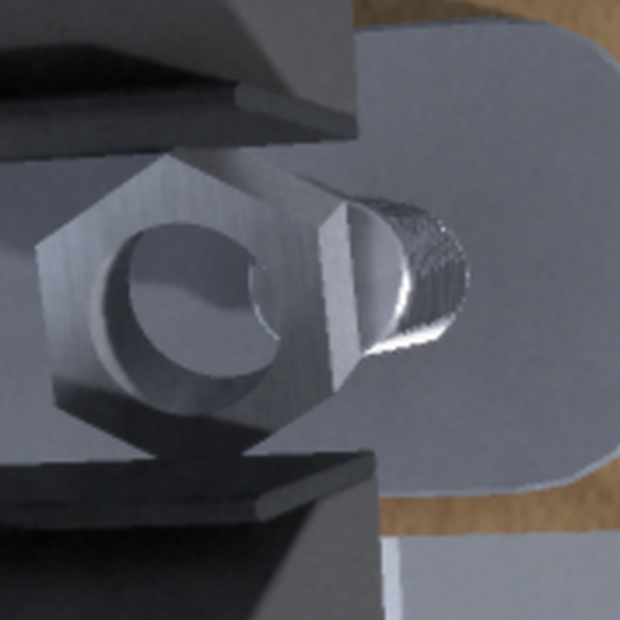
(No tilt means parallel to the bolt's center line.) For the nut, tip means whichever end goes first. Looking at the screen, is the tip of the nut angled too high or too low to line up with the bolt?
Too high
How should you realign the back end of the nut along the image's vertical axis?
Tilt it up
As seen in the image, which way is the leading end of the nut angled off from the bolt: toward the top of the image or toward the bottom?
top
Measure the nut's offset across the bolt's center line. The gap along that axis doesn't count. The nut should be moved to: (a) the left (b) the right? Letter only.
b
